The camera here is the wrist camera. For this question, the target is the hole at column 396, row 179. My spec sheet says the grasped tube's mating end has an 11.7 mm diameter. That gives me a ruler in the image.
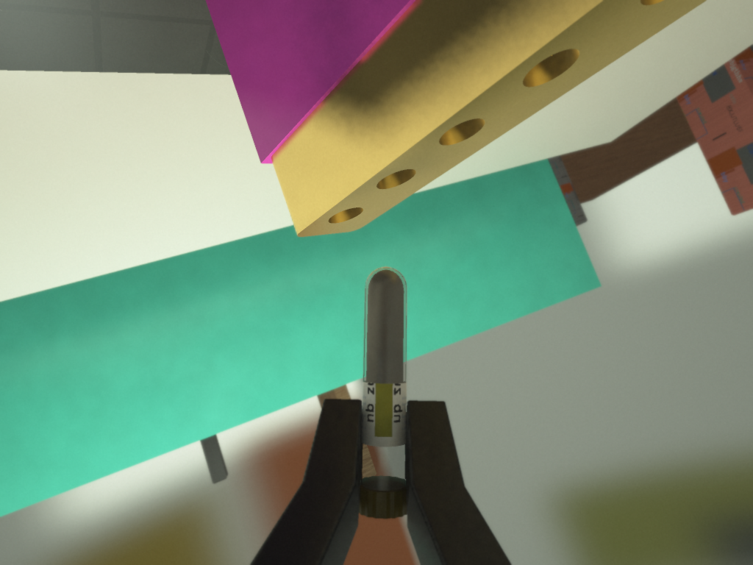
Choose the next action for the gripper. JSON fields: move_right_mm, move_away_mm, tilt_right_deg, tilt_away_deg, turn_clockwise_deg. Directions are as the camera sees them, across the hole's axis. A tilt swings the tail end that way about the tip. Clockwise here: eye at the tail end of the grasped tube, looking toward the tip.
{"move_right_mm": 11.5, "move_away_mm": 7.5, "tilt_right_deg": 20, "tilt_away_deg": 3, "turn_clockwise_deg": 0}
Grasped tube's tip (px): x=386, y=267
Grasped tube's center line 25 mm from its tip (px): x=384, y=358
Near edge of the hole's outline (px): x=394, y=172
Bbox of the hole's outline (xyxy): [376, 169, 415, 189]
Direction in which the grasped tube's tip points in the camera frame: [0.02, -0.99, 0.14]
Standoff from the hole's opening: 25.0 mm
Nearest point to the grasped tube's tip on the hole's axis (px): x=425, y=256
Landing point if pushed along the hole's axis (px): x=356, y=186
